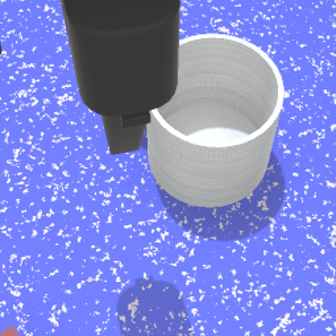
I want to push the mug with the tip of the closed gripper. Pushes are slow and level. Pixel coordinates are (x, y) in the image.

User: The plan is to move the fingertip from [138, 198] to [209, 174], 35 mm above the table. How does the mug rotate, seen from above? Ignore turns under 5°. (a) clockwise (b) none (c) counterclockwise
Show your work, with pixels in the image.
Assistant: In the image, it goes mostly right.
The center of mass is at [203, 124].
The push's line passes below the center of mass.
Pushing right, below the center of mass, turns it counterclockwise.
Answer: c
